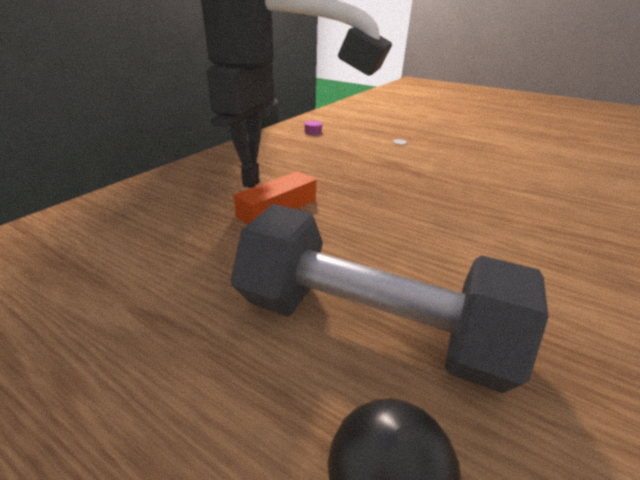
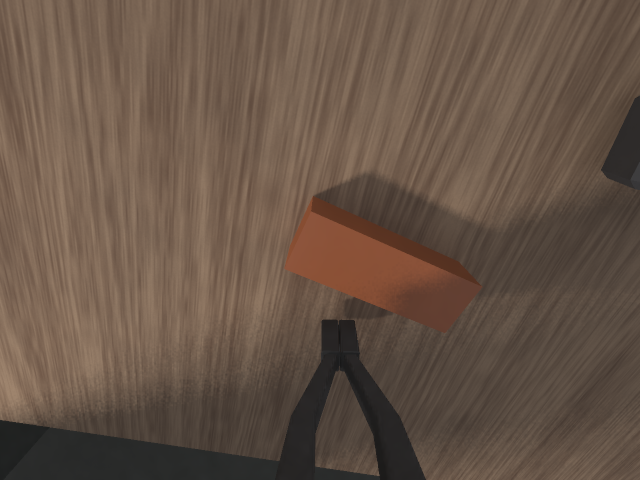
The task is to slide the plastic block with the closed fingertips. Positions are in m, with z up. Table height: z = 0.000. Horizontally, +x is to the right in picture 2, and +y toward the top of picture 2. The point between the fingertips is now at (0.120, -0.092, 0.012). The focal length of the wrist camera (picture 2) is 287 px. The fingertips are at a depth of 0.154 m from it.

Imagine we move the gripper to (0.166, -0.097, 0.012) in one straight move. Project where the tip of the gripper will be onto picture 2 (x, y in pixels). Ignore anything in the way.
(421, 336)

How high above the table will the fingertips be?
0.012 m

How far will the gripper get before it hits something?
All the way
